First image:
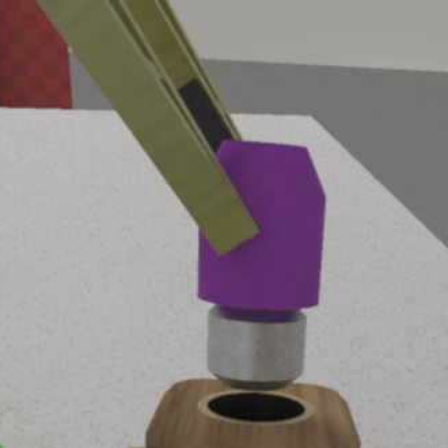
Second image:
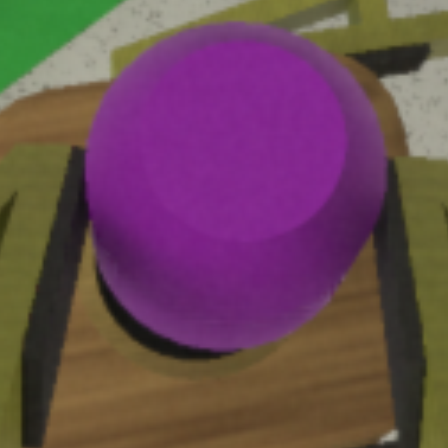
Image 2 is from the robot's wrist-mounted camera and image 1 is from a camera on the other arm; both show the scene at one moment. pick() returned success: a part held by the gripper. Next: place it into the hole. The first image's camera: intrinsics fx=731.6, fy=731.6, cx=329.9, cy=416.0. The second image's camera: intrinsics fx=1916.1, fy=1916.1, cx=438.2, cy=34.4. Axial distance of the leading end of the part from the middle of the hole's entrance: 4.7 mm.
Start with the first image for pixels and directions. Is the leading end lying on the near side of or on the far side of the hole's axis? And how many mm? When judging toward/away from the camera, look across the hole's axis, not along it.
1.3 mm to the near side
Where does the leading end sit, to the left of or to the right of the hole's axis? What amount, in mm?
0.5 mm left
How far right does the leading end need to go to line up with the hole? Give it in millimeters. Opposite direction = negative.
+0.5
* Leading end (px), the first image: (254, 382)
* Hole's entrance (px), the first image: (256, 406)
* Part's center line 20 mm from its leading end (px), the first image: (260, 261)
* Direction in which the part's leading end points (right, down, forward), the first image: [-0.07, 0.95, 0.30]
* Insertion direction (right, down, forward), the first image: [-0.08, 0.95, 0.31]
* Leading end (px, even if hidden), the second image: (217, 251)
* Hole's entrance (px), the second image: (197, 259)
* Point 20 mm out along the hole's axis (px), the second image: (209, 208)
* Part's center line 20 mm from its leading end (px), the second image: (229, 199)
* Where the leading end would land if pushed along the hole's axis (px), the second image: (214, 261)
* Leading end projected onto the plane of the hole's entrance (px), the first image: (253, 408)
